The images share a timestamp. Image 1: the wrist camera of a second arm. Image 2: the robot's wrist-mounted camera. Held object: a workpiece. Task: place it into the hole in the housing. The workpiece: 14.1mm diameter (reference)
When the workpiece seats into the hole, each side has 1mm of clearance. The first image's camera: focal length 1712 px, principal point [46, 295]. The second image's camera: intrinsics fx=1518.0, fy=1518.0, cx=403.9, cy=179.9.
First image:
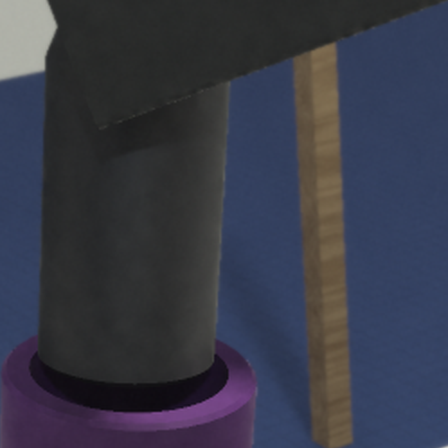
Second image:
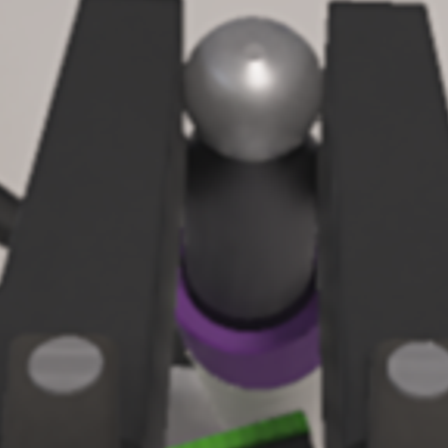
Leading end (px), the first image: [125, 360]
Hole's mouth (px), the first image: [128, 368]
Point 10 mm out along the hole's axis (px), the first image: [133, 252]
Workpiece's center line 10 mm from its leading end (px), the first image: [130, 239]
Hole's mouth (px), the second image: [251, 264]
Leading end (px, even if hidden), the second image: [249, 260]
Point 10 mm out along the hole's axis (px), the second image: [242, 231]
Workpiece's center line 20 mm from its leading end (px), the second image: [251, 184]
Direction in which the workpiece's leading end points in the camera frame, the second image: [-0.10, 0.42, 0.90]
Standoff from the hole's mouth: 0.8 mm
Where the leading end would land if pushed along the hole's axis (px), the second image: [250, 262]
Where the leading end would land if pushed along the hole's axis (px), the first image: [125, 368]
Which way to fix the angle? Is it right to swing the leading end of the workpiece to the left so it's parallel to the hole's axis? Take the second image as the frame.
No
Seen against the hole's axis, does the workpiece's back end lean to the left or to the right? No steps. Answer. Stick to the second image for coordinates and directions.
Right
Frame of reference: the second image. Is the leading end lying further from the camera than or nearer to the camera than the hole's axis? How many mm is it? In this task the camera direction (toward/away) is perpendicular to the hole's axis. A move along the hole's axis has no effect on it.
0.3 mm further
